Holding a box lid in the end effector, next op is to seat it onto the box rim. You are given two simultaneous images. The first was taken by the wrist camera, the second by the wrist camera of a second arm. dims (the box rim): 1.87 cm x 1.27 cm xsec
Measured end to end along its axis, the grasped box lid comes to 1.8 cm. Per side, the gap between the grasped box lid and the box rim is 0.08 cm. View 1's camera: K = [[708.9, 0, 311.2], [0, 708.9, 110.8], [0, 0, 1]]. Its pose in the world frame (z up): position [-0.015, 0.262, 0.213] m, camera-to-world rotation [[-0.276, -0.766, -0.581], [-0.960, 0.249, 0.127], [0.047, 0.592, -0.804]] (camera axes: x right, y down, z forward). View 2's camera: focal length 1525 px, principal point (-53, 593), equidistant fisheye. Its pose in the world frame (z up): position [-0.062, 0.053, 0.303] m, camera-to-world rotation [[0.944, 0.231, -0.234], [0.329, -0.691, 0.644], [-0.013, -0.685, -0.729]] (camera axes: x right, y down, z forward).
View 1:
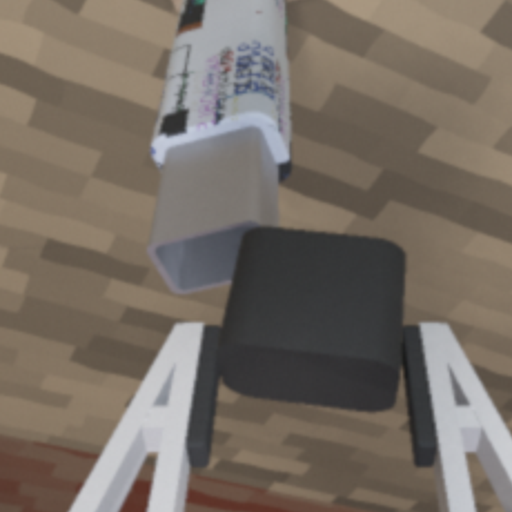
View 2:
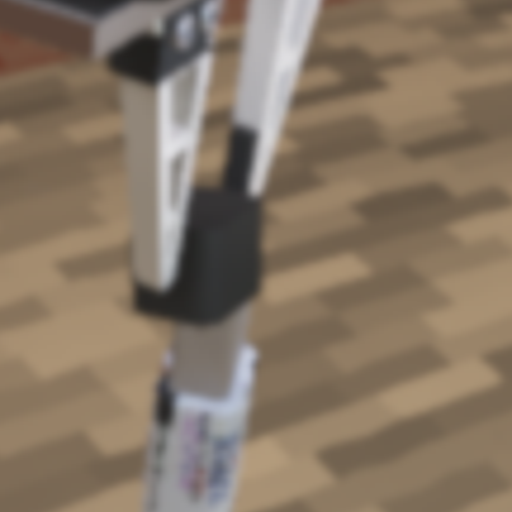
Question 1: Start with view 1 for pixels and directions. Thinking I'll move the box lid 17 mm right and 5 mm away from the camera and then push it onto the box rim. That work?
Not yet. That move goes the wrong way. Tilt the box lid's back end 9.7° right and 11.8° toward the camera, pivoting on its leading end. Turn it 15.6° counterclockwise, as seen from its back end. Shift the box lid 17 mm left and 5 mm away from the camera. Then slide it straight on.
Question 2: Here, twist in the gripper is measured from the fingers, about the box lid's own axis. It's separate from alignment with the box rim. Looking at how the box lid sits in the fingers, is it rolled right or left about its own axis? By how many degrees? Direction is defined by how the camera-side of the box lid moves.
Left, 0.9°
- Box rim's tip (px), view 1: (214, 258)
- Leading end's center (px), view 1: (323, 263)
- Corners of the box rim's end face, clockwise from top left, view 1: (142, 246), (257, 218), (282, 271), (174, 296)
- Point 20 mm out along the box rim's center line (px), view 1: (204, 370)
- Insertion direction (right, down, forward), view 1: [-0.05, -0.59, 0.80]
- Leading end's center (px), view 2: (198, 299)
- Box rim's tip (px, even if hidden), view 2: (217, 273)
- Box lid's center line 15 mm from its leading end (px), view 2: (197, 221)
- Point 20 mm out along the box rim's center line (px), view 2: (228, 185)
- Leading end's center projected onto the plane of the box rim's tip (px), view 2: (195, 323)
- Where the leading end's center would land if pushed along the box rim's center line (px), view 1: (321, 237)
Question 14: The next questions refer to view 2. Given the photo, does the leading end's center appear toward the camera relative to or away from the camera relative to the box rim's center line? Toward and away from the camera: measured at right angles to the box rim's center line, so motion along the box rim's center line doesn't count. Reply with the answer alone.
Toward
